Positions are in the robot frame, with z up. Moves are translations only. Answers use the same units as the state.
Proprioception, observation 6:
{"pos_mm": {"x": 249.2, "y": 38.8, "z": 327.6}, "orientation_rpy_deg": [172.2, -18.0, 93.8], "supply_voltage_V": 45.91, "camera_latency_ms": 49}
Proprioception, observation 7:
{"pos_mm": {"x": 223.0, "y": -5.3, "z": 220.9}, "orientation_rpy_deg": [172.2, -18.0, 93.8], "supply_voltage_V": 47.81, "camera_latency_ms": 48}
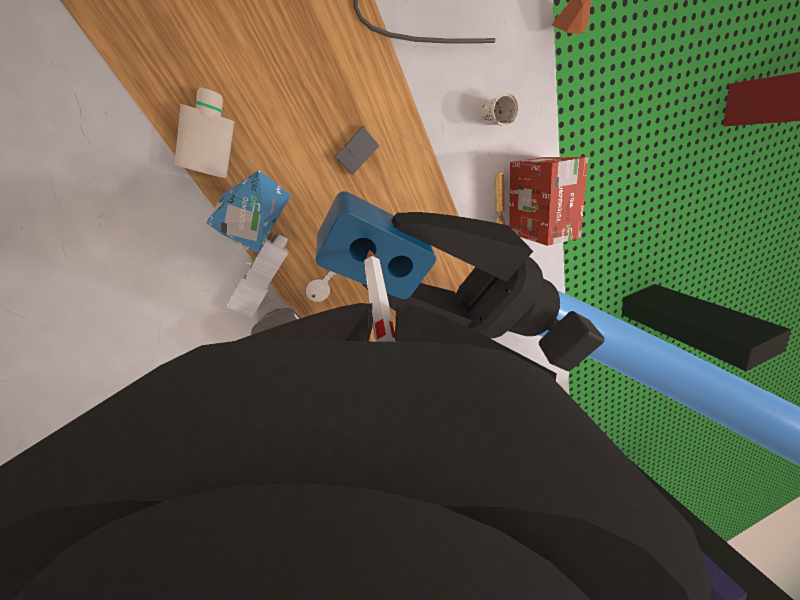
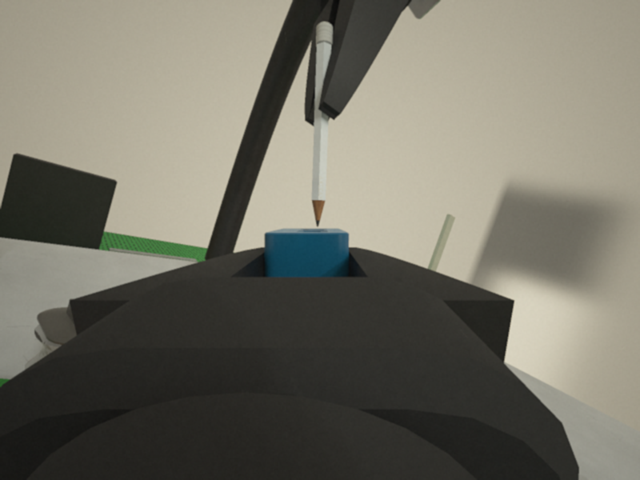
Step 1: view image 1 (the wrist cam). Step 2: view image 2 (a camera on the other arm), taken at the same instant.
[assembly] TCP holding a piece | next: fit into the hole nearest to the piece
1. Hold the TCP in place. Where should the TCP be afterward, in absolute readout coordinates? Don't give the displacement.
{"x": 223.0, "y": -5.3, "z": 220.9}
